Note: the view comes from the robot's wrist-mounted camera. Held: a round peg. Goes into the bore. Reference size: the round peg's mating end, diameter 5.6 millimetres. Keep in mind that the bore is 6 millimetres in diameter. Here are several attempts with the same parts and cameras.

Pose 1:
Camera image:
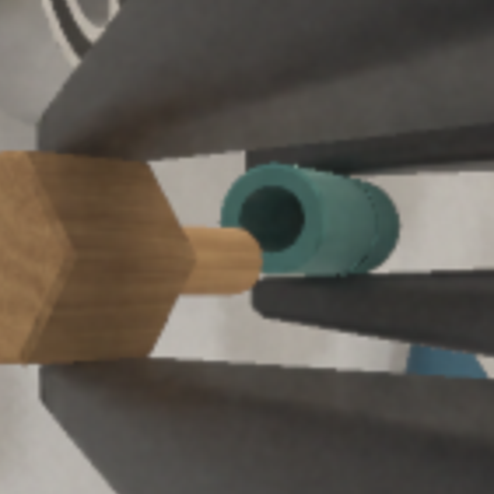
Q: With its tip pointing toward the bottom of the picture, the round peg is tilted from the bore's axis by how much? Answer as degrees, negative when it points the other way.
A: -0.8
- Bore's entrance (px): [271, 219]

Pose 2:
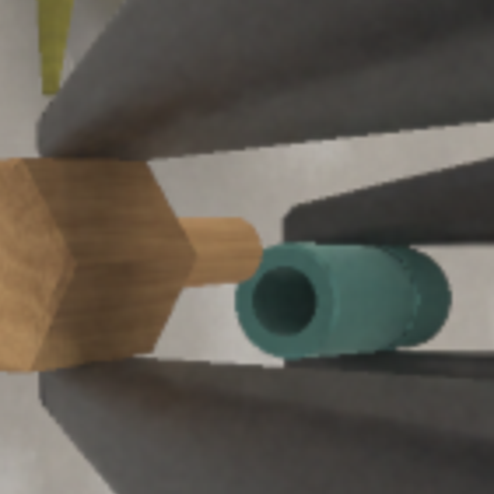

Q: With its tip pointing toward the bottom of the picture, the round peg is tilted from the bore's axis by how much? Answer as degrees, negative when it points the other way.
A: -2.4
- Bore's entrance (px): [284, 301]

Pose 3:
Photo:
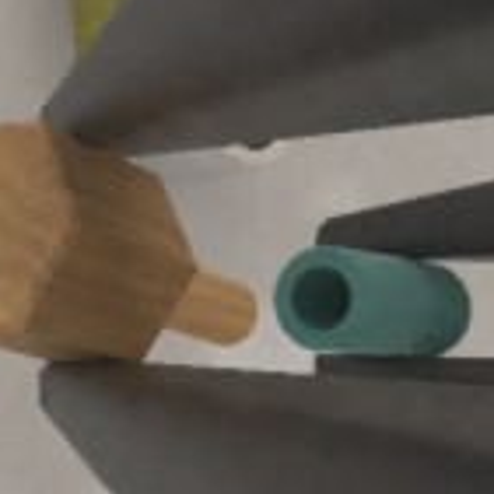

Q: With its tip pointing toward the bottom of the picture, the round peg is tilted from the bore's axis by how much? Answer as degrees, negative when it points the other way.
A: 7.2
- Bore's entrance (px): [320, 298]

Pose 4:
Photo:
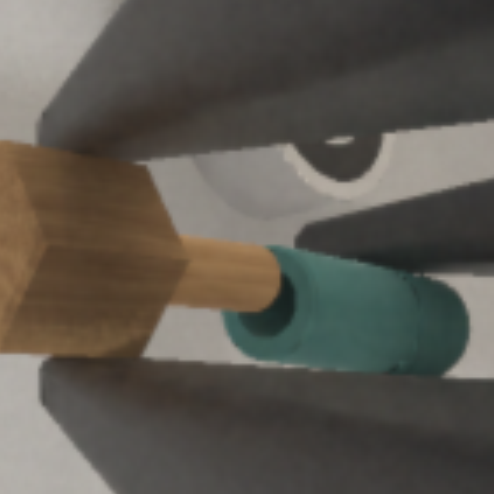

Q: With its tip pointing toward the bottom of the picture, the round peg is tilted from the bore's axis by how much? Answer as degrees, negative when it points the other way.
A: -2.5
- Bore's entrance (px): [266, 302]

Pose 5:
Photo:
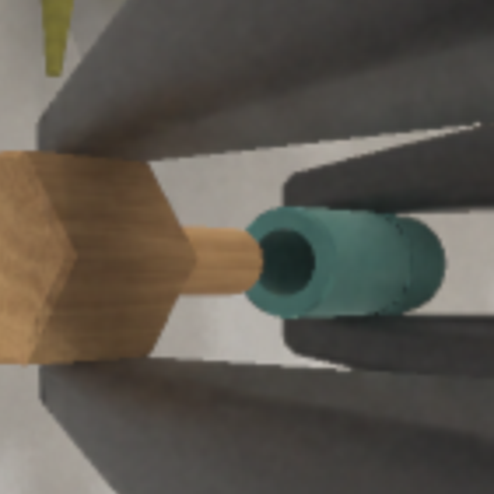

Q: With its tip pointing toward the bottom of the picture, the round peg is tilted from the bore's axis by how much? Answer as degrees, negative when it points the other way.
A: 0.0
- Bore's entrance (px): [283, 262]

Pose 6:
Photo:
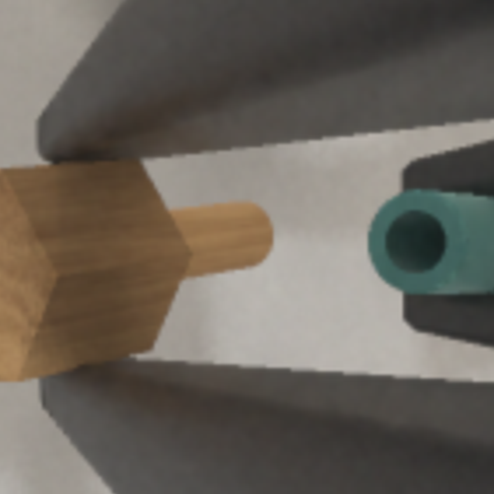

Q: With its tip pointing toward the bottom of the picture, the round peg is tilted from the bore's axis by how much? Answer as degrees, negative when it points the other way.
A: -5.8
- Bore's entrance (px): [415, 242]

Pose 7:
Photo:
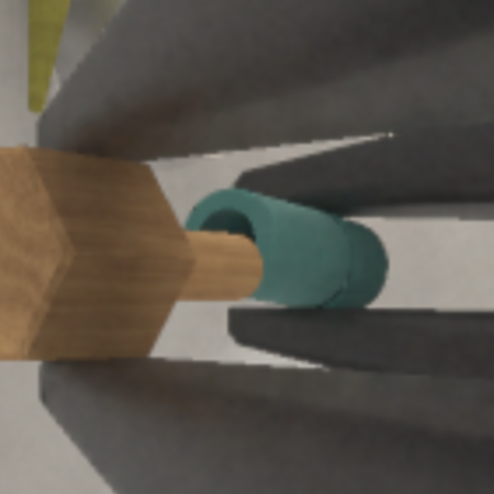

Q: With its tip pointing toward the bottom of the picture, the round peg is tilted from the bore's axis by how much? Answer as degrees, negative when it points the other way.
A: -4.0
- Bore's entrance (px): [225, 240]
